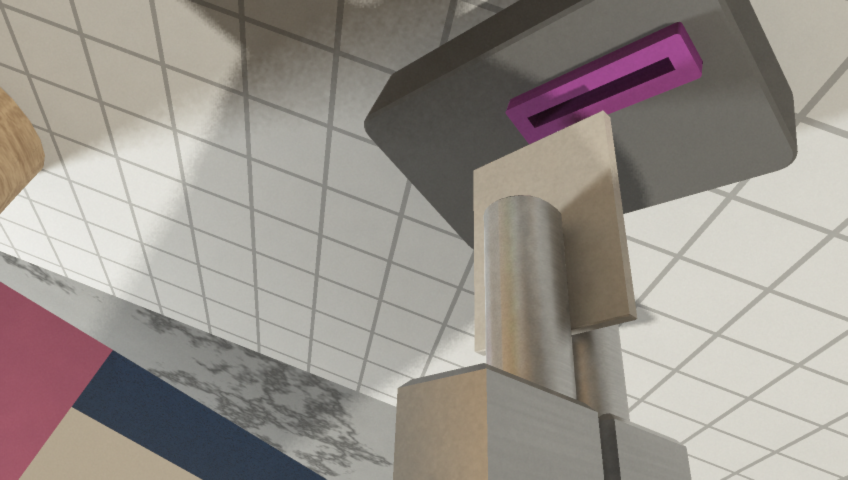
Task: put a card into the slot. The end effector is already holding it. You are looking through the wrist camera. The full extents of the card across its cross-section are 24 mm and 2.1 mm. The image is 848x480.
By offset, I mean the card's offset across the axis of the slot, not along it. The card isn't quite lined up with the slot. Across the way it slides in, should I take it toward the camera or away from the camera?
toward

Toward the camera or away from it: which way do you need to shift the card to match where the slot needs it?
Toward

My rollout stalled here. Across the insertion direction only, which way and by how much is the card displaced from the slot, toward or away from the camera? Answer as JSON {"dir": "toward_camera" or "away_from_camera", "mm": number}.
{"dir": "away_from_camera", "mm": 6.0}

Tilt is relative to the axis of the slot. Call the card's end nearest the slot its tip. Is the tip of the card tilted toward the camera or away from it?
toward

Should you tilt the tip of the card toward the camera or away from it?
away

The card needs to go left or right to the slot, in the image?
Right

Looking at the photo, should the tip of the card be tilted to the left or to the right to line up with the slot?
To the right.

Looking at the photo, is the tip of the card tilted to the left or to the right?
To the left.
